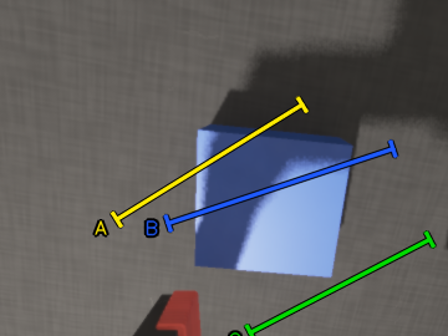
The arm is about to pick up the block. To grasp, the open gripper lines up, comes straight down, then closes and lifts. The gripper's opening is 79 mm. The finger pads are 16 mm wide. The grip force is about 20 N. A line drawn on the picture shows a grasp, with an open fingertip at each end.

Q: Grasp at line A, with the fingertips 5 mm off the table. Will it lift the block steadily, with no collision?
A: No
